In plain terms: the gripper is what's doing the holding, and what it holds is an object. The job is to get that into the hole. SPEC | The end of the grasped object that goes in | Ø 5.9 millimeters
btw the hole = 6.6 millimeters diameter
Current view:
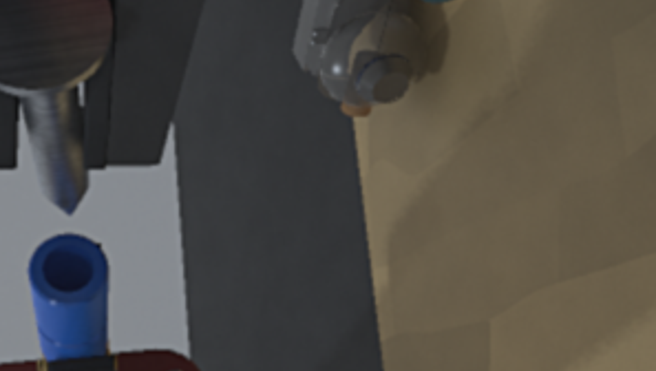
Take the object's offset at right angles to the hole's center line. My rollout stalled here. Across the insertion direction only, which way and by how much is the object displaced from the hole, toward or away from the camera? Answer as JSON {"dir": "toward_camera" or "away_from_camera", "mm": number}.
{"dir": "away_from_camera", "mm": 4.7}
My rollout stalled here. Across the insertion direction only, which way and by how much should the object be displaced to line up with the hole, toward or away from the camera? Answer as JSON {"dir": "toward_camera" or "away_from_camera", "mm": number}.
{"dir": "toward_camera", "mm": 4.7}
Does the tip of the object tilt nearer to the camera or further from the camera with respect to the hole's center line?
further
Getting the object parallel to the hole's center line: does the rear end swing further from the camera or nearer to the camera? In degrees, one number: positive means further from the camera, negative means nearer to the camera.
3
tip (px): (69, 212)
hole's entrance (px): (68, 268)
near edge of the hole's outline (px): (69, 292)
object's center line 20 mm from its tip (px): (56, 134)
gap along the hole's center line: 6.2 mm
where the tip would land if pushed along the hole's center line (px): (71, 234)
